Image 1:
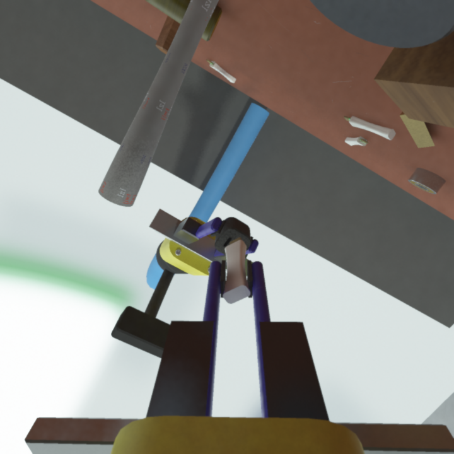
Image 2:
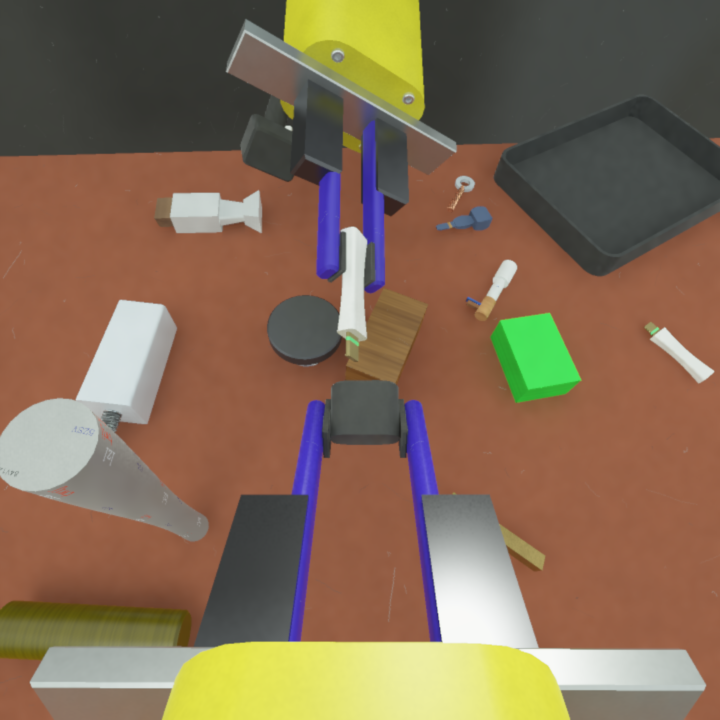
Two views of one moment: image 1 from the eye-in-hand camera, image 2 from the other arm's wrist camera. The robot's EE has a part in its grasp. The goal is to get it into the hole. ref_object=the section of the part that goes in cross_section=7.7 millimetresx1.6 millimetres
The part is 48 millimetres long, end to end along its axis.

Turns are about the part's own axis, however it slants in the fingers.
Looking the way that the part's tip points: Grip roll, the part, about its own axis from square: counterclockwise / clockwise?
counterclockwise
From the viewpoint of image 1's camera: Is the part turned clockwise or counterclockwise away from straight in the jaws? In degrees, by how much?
counterclockwise, 30°
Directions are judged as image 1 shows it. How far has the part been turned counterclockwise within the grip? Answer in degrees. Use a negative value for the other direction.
30
